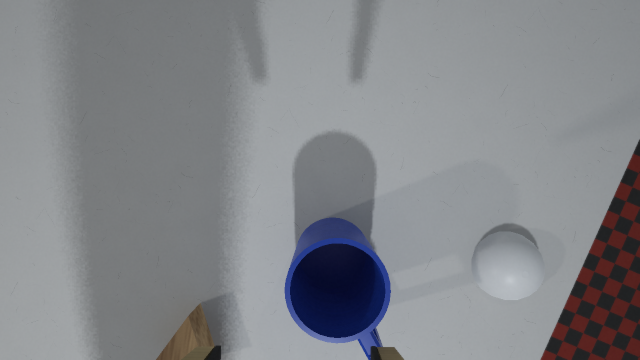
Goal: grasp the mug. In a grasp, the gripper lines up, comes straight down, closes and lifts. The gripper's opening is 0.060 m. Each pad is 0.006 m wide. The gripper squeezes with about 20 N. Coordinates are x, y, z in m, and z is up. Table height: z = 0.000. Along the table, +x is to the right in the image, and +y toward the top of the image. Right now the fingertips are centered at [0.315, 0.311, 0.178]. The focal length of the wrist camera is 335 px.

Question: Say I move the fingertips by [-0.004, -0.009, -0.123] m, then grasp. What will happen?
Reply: It's held firmly, and lifts cleanly.

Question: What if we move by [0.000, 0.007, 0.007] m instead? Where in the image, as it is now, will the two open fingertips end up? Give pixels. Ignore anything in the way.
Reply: [215, 344] and [373, 344]

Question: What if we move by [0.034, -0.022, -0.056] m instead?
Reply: [311, 337] and [416, 338]

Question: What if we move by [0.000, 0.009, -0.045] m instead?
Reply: [246, 291] and [358, 291]
